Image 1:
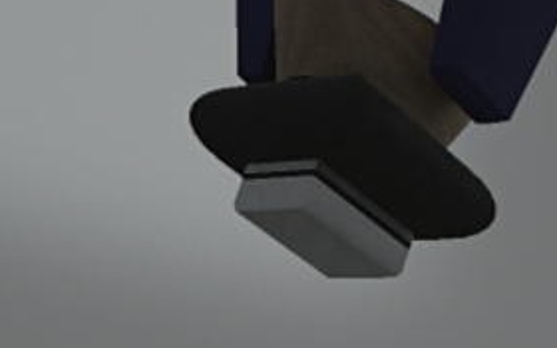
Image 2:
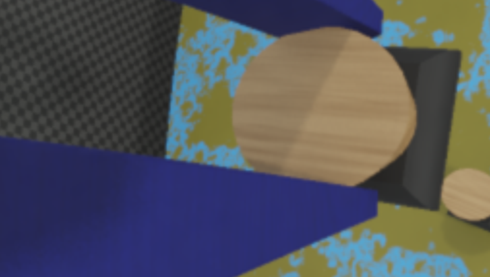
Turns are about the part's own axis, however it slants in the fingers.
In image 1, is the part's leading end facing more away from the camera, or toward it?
Toward

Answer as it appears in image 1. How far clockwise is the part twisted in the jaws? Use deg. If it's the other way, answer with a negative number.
-10
